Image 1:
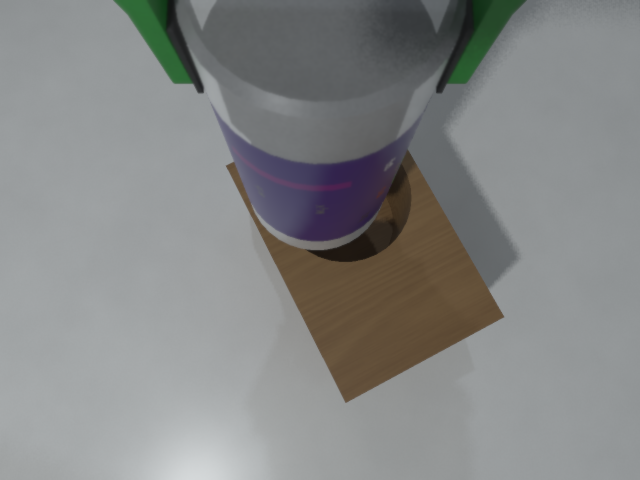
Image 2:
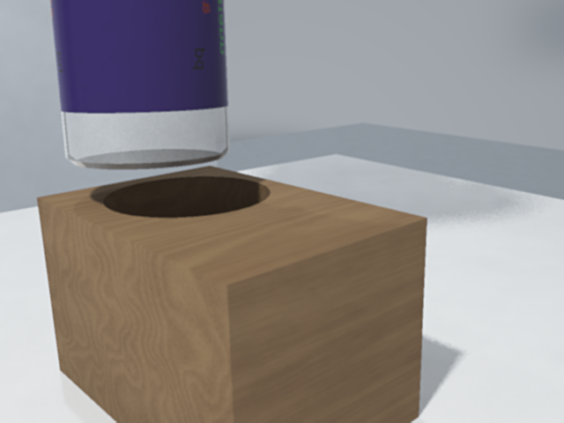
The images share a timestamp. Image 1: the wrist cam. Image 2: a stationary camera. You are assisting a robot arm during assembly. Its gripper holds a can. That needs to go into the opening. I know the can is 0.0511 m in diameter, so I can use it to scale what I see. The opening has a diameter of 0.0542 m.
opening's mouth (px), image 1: (344, 195)
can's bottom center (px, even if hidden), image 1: (316, 185)
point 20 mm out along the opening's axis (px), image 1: (347, 181)
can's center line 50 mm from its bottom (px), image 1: (317, 125)
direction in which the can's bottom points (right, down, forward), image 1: [-0.01, 0.23, 0.97]
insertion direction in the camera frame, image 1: [0.00, 0.18, 0.98]
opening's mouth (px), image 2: (188, 194)
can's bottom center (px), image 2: (150, 158)
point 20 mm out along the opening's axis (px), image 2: (184, 134)
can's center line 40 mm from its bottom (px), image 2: (141, 28)
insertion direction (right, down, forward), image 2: [0.02, 0.96, 0.27]
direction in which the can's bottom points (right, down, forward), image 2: [0.02, 0.98, 0.22]
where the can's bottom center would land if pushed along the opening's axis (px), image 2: (153, 196)
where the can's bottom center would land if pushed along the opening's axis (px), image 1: (316, 194)

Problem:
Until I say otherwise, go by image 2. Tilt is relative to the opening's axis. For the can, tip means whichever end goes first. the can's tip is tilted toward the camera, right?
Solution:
yes

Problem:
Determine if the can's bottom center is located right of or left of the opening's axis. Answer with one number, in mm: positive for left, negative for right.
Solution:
11.2
